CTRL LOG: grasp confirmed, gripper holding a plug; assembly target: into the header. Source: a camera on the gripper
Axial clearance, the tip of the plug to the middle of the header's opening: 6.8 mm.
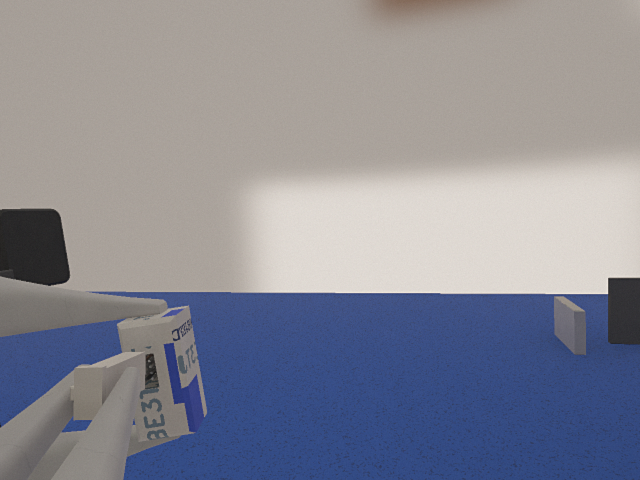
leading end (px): x=135, y=370
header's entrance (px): x=145, y=372
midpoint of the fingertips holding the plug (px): x=111, y=375
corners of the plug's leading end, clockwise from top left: x=124, y=352, x=145, y=351, x=145, y=388, x=124, y=388
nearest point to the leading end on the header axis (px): x=137, y=380
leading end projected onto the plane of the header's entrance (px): x=144, y=362
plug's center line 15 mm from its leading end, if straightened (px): x=111, y=390

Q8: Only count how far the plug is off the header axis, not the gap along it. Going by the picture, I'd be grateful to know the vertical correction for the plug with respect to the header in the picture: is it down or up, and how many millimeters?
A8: Down, 3.2 mm

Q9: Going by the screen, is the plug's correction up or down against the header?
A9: The correction is down on the screen.

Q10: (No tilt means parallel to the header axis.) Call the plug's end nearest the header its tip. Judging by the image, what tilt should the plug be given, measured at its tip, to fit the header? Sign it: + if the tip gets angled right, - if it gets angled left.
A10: -2°

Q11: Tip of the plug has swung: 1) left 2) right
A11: 2

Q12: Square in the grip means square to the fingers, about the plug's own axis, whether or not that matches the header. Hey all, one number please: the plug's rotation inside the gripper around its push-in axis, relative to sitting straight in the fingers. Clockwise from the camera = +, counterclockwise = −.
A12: -5°

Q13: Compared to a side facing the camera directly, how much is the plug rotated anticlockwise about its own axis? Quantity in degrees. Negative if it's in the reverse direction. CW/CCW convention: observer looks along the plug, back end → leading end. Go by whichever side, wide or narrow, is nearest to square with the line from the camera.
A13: -25

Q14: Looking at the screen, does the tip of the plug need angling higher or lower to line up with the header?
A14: Higher

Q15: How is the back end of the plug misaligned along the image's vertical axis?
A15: Tilted up

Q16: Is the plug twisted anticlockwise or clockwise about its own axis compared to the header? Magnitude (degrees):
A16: 7 degrees clockwise
